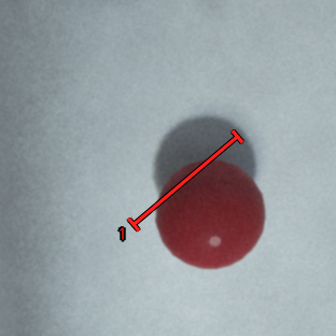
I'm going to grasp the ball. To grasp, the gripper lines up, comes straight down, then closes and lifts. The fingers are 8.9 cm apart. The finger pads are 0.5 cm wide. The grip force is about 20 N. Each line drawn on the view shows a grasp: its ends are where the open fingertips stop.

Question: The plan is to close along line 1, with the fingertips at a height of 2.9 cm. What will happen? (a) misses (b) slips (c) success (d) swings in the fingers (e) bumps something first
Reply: b
